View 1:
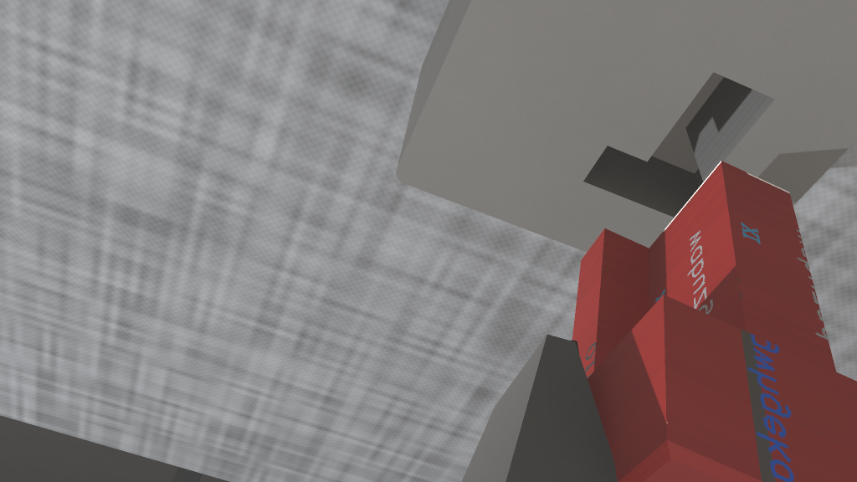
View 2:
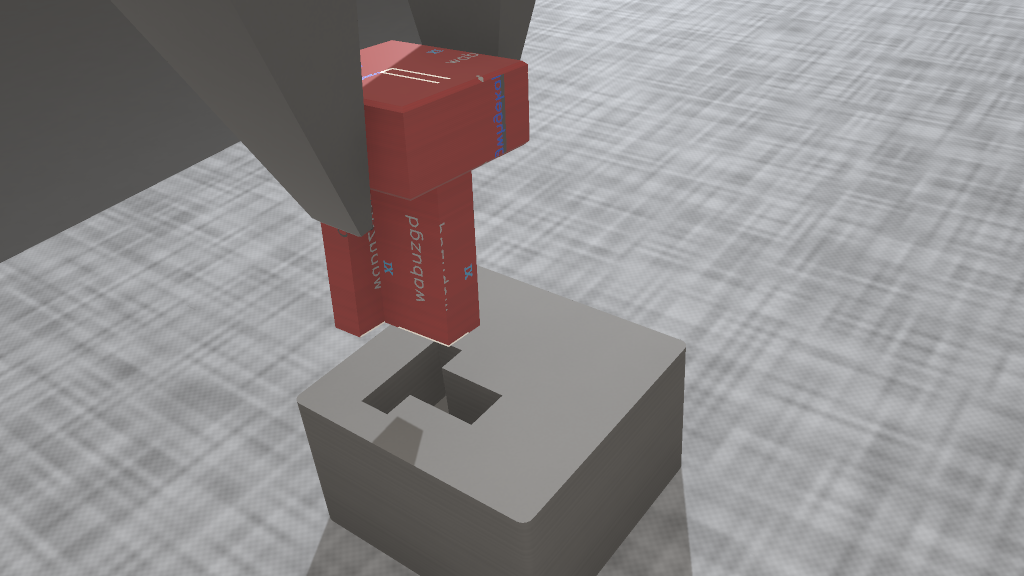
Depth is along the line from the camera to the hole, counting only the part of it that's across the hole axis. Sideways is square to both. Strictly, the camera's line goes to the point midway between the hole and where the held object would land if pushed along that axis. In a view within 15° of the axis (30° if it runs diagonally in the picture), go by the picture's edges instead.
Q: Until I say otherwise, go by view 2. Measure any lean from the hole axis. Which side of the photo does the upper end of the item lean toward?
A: The right.
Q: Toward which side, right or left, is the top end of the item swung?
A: right
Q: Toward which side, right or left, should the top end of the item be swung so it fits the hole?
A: left
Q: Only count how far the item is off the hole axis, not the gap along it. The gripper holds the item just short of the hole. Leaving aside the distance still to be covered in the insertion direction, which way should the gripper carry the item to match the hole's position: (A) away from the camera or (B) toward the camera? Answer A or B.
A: B
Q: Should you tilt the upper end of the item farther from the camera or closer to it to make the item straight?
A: closer
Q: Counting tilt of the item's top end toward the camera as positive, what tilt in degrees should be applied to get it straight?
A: 6°
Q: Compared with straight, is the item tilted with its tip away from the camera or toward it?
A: It's tilted with its tip toward the camera.
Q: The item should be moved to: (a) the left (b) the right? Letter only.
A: b
